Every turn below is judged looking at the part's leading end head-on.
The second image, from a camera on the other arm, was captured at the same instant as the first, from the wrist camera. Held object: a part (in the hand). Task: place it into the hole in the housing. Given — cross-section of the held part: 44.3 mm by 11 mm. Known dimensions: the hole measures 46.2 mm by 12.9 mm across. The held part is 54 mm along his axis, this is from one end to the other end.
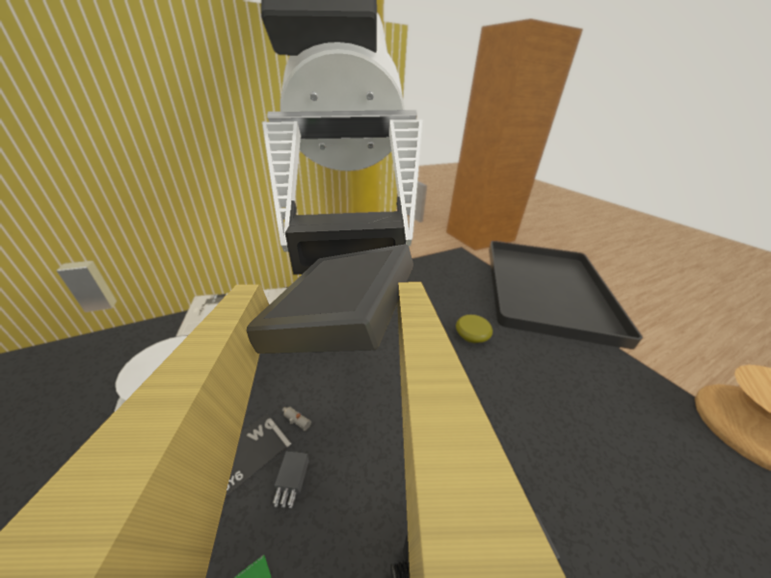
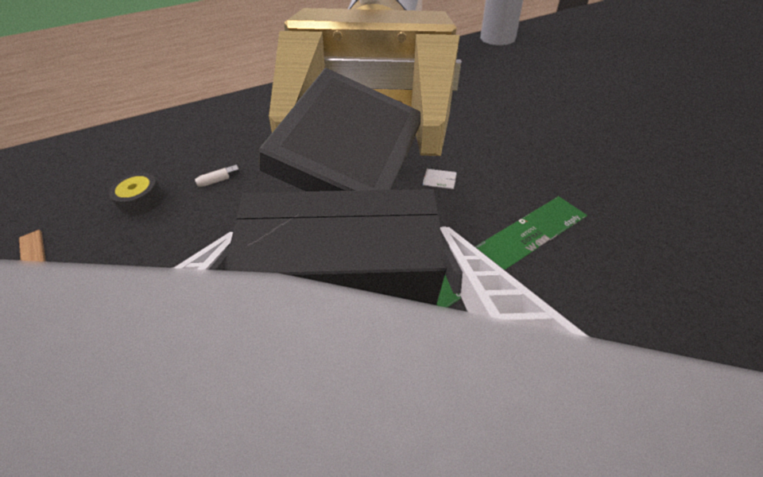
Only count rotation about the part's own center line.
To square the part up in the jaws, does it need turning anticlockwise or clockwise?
Anticlockwise
